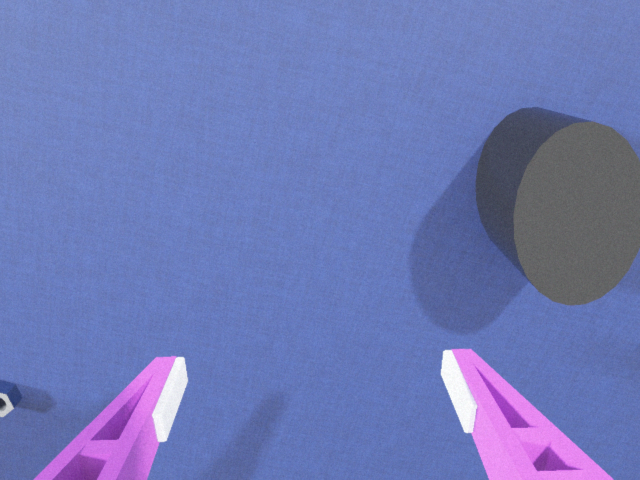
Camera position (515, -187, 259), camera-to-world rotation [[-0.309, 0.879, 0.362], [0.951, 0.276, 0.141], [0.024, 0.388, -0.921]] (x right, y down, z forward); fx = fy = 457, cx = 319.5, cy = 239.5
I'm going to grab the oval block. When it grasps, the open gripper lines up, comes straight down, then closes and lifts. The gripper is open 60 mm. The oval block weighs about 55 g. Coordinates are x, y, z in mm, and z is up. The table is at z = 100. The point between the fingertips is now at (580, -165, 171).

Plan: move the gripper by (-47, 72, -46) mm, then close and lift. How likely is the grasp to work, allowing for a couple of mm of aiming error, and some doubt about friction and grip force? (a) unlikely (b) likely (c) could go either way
b

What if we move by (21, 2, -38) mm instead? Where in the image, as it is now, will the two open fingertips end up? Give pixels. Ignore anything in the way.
(209, 344) and (392, 339)

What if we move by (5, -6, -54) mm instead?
(205, 275) and (379, 271)

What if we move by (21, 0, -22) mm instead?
(190, 374) and (393, 369)
